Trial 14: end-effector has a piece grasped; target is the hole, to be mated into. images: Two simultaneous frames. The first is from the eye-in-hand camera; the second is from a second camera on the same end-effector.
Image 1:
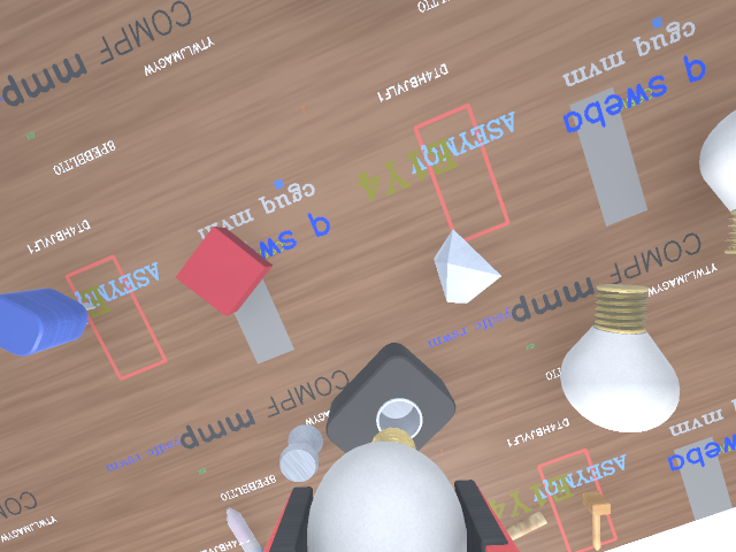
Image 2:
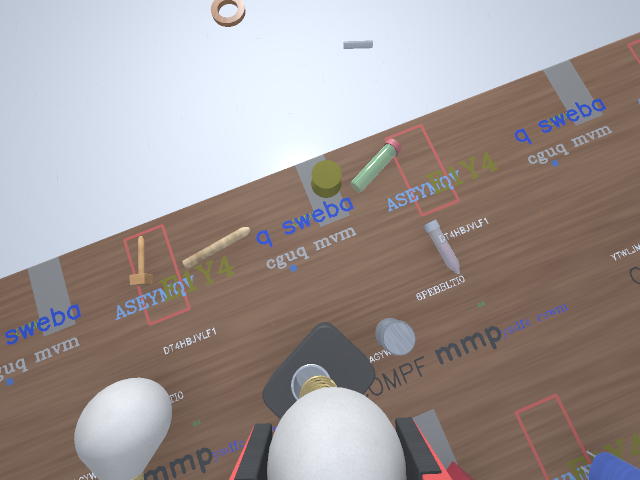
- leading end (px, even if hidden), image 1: (393, 449)
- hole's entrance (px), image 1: (399, 420)
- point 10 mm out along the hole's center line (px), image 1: (401, 429)
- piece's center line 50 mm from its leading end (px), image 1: (387, 509)
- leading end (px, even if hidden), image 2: (319, 394)
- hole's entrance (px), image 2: (311, 385)
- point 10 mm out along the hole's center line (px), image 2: (310, 390)
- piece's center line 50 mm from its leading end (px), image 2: (331, 446)
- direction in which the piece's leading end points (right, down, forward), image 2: [-0.11, 0.01, 0.99]
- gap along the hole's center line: 26 mm
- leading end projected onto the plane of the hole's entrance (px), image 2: (319, 381)
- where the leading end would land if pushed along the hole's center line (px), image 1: (390, 424)
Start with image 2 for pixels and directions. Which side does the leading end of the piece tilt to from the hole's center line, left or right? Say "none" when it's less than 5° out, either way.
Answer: left
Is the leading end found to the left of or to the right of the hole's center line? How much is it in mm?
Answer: right, 6 mm
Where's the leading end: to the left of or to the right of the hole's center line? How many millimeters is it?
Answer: right, 6 mm
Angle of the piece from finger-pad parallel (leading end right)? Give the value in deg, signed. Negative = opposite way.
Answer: -7.2
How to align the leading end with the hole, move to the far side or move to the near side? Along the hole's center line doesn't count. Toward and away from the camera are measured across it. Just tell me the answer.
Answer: far side
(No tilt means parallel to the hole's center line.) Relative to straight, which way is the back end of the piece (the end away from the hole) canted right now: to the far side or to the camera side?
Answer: Far side
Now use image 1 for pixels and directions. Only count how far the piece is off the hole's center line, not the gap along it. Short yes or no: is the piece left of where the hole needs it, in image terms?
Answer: Yes
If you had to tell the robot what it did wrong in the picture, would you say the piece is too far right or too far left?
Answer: I'd say it's too far left.
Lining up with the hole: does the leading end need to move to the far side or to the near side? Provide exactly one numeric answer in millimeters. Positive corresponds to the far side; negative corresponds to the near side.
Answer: -2
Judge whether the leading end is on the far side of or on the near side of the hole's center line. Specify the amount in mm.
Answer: far side, 2 mm
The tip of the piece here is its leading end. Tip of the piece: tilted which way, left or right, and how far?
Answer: 6.2° to the right
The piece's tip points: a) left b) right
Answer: b
